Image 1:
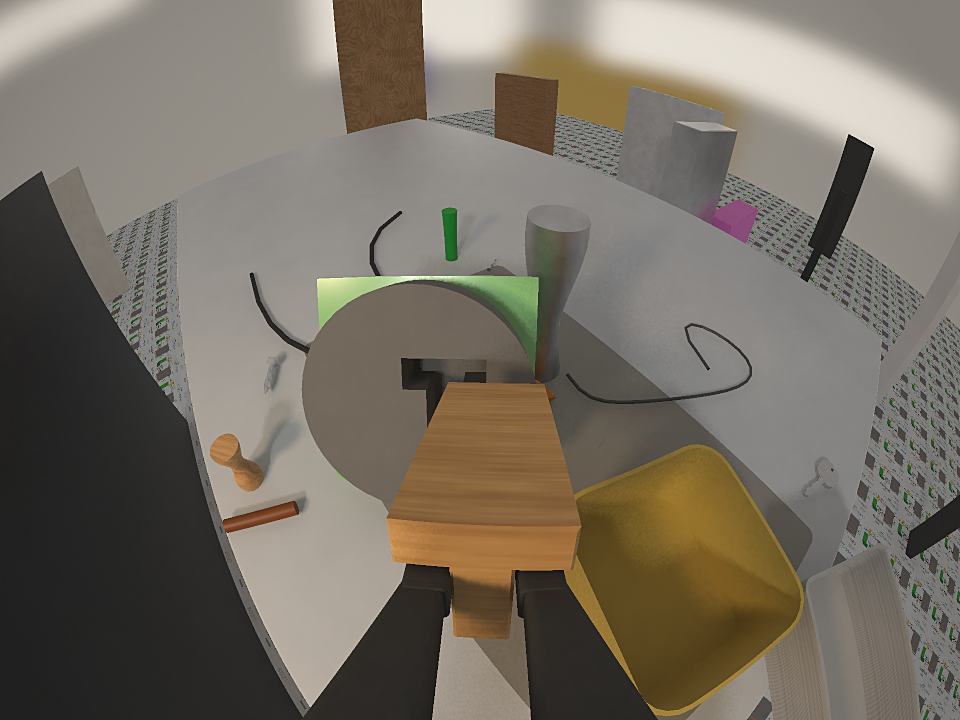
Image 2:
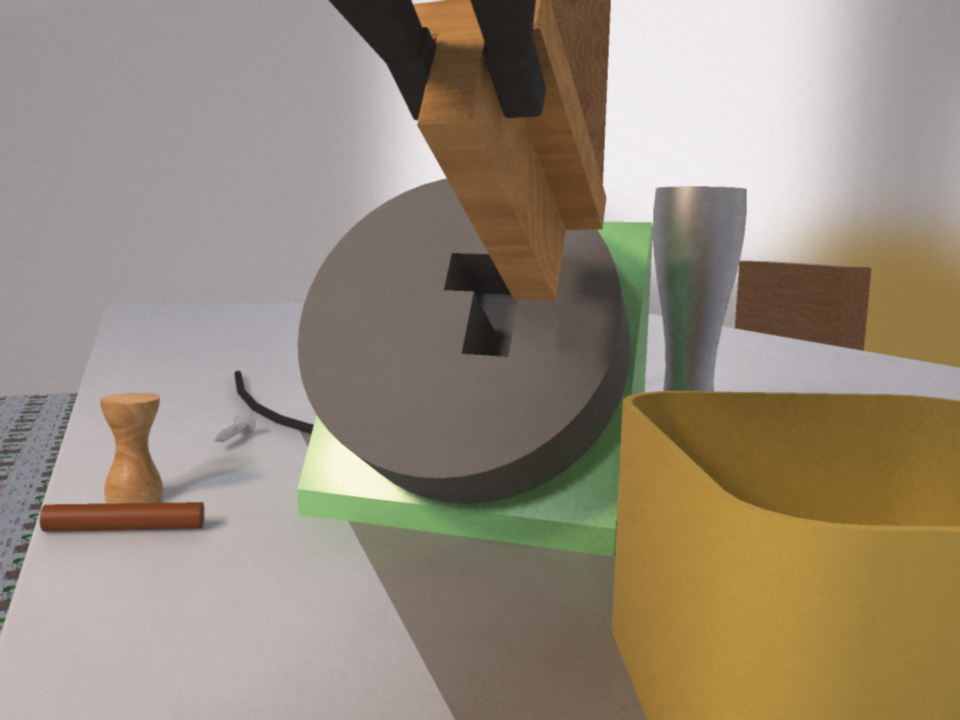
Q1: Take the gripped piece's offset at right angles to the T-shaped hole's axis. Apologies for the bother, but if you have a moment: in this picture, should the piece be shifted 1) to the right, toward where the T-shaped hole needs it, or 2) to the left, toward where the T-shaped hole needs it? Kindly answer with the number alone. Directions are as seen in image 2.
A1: 2
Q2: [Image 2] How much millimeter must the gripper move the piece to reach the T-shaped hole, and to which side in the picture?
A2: 24 mm to the left
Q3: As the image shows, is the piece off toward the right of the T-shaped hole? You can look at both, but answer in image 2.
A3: Yes
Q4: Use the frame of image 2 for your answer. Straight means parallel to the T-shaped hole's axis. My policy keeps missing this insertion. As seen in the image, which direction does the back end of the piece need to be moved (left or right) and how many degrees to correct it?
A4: Right, 2.4 degrees
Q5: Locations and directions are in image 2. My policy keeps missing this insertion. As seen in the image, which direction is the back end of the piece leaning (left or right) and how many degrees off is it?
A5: Left, 2.4 degrees
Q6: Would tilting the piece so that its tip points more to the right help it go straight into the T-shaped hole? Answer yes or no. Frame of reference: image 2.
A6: no
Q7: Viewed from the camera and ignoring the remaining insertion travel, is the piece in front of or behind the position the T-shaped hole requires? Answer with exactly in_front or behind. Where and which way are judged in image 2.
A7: in_front
